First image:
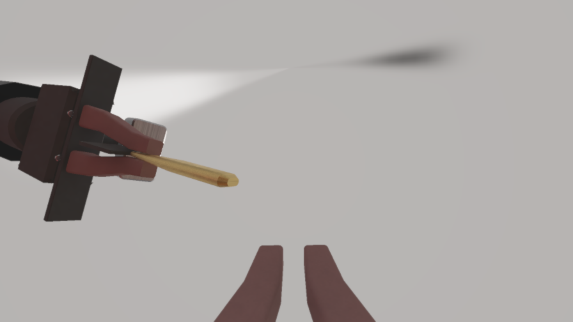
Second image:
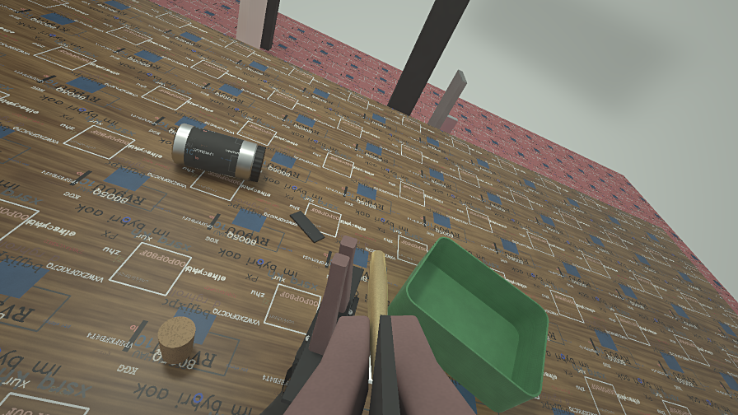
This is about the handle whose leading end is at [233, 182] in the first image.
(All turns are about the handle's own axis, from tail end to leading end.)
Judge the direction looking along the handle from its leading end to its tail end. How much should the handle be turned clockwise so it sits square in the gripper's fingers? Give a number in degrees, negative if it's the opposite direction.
7
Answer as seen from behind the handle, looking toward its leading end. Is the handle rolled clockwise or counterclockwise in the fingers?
clockwise
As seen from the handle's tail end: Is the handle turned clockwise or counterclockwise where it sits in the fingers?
clockwise
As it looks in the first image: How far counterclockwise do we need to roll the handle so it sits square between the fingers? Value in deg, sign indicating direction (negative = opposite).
-7
